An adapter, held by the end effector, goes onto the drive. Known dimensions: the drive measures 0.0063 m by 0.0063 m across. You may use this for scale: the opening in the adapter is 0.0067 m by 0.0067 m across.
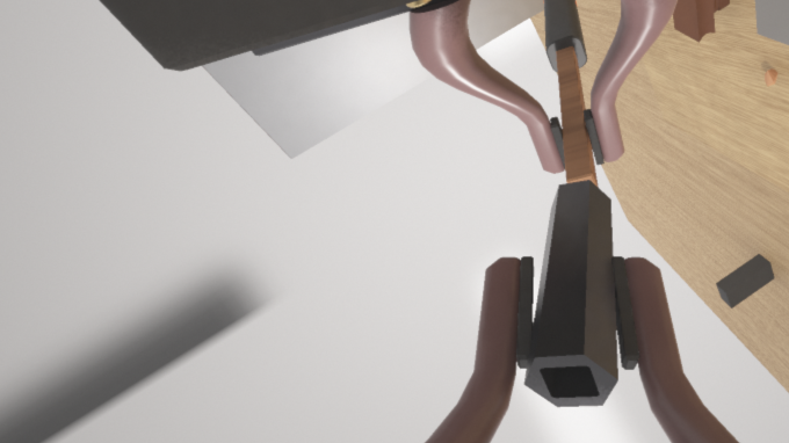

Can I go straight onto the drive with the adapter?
Not yet. Swing the adapter's tail end 6° right and 10° farther from the camera, pivoting on its leading end. Twist it 4° counterclockwise, as seen from its tail end. Shift the adapter 0.9 mm right and 4.5 mm farther from the camera. Then push it straight on.
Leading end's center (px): (580, 202)
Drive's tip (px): (582, 187)
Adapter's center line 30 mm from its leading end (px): (573, 328)
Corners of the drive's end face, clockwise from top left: (568, 182), (591, 175), (597, 191), (575, 197)
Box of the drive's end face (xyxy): [568, 175, 597, 197]
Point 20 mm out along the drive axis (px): (591, 259)
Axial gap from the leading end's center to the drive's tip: 9.0 mm
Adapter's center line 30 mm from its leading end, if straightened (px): (596, 346)
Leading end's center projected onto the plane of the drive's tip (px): (577, 173)
